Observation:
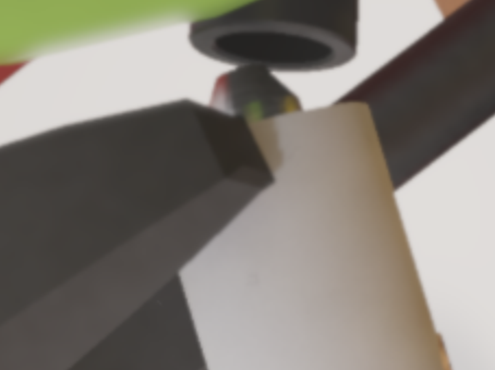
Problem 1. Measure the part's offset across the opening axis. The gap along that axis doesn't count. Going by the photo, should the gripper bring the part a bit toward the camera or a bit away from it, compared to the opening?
A bit toward the camera, 2.5 mm.
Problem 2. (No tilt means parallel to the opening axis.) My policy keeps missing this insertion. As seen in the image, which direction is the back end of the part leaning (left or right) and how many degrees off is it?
Right, 20 degrees
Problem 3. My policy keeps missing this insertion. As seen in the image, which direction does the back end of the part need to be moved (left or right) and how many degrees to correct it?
Left, 20 degrees
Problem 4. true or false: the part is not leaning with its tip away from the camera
true
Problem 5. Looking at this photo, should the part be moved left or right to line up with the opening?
It should be moved right.
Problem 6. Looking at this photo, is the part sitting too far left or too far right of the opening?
It's sitting too far left.
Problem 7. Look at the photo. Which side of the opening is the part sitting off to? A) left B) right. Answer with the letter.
A
